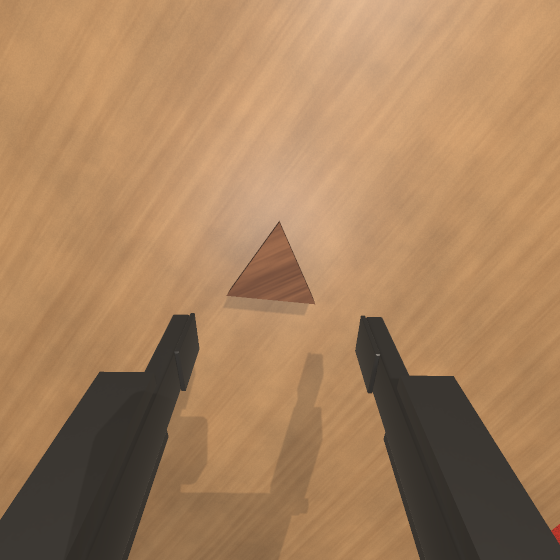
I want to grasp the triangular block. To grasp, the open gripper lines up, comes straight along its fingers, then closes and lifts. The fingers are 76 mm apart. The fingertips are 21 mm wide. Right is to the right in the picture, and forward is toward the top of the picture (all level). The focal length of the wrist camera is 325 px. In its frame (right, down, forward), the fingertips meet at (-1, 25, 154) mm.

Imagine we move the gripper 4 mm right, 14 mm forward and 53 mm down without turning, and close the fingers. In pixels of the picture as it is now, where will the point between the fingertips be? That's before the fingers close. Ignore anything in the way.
(284, 278)

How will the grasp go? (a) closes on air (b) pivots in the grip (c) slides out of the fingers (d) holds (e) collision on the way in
d
